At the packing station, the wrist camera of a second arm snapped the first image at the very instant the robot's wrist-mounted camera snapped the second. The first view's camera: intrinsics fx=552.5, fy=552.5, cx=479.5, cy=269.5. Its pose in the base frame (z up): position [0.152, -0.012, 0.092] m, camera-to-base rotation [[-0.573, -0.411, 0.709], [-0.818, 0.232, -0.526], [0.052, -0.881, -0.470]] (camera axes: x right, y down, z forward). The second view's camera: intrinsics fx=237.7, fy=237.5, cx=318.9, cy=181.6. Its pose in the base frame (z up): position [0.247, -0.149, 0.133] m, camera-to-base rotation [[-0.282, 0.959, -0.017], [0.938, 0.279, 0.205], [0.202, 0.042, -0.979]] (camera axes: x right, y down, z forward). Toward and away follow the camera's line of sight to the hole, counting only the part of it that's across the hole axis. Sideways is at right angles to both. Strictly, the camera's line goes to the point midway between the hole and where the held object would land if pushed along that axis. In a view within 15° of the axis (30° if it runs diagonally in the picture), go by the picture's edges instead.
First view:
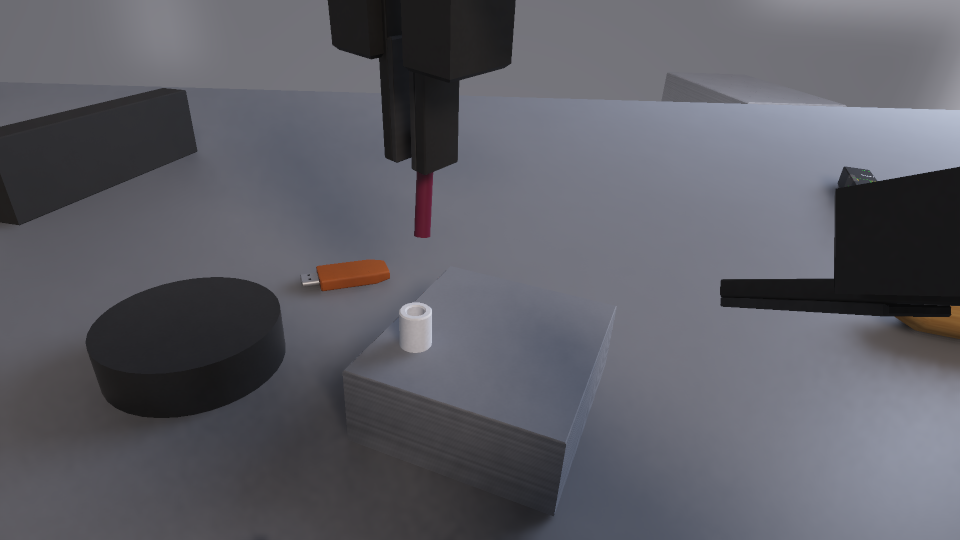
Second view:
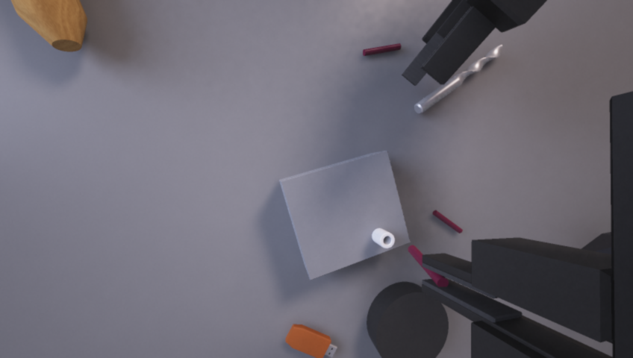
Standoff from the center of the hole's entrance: 23.4 mm
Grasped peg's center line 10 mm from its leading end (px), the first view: [423, 196]
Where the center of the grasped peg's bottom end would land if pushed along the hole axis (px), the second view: [388, 236]
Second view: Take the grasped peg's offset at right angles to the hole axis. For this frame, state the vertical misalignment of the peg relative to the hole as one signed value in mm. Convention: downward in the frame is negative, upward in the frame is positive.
+2.4 mm
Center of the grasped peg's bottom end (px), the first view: [422, 236]
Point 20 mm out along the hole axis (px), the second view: [407, 252]
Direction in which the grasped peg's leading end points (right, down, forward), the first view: [-0.07, 0.96, 0.26]
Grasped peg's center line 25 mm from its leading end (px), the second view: [439, 279]
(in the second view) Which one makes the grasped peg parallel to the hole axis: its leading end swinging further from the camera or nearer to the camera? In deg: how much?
Nearer, 5.8°
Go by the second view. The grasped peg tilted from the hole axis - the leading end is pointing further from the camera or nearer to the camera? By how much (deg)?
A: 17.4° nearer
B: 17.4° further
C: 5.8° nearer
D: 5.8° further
D
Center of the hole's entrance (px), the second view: [387, 240]
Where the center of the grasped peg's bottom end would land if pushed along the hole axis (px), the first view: [421, 314]
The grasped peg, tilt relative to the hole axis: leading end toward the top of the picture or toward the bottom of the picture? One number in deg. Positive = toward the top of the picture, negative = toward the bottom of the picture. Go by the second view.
11.4
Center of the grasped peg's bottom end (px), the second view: [412, 249]
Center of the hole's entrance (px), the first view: [415, 310]
